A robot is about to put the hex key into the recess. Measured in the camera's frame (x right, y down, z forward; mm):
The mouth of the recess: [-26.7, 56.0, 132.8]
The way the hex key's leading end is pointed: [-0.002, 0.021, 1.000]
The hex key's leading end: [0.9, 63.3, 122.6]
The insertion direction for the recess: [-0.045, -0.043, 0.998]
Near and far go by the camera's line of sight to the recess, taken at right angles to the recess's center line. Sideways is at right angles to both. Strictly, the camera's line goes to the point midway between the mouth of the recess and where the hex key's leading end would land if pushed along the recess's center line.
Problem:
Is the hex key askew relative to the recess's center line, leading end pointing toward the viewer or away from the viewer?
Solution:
Away
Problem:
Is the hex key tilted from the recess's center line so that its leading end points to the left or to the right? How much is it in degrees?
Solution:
3° right
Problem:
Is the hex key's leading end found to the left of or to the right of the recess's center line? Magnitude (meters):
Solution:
0.0276 m right
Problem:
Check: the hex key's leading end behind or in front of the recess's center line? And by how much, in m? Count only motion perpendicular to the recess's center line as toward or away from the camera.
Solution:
0.0039 m behind
